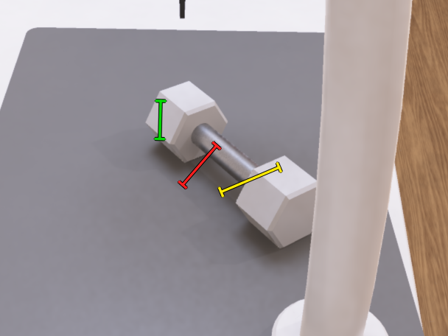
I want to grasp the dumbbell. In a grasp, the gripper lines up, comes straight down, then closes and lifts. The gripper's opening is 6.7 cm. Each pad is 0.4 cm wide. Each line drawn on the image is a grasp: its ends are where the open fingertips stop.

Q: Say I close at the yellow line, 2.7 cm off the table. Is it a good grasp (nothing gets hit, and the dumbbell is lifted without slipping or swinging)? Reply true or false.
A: false
